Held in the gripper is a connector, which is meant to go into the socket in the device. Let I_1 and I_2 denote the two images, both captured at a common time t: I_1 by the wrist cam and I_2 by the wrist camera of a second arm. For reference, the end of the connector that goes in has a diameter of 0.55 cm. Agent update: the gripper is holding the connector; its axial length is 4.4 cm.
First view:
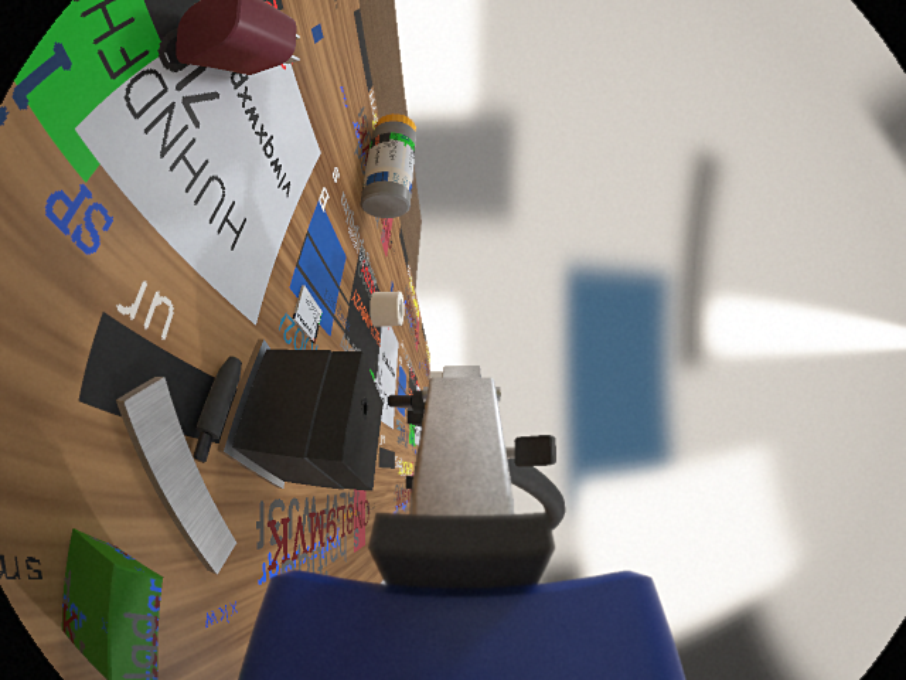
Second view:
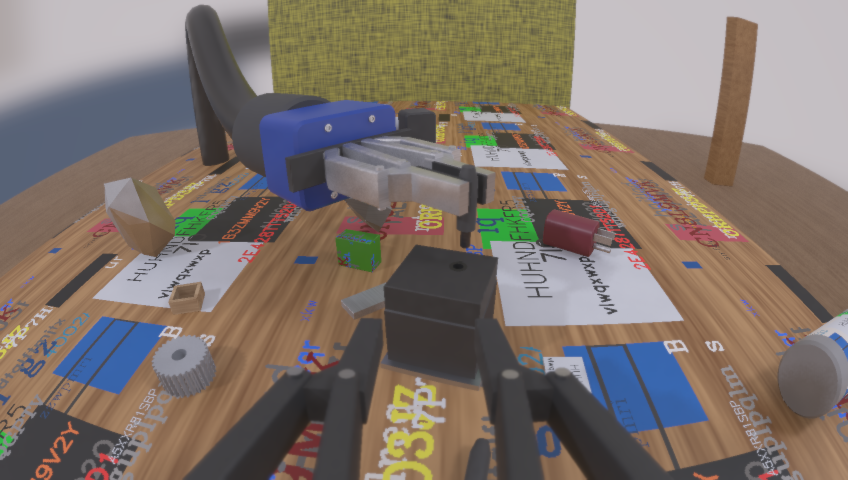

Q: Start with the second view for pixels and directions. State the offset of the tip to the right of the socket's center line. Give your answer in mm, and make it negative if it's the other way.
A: 3
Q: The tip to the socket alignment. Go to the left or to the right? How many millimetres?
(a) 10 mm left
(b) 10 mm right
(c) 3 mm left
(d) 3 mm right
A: c
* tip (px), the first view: x=388, y=401
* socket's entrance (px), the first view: x=365, y=408
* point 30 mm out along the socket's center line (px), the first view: x=432, y=410
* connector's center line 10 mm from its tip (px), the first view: x=411, y=401
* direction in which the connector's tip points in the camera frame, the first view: [-1.00, 0.00, -0.01]
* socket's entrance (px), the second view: x=458, y=266
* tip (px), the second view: x=464, y=246
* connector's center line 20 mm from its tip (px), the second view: x=466, y=211
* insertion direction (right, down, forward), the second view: [0.00, 0.88, 0.47]
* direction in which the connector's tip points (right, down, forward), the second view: [0.00, 0.88, 0.48]
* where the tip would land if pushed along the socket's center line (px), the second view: x=464, y=264
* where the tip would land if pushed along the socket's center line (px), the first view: x=364, y=400
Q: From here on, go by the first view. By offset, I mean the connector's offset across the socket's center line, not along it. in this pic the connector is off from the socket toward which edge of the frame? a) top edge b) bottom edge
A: a
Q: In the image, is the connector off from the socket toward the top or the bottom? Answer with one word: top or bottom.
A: top
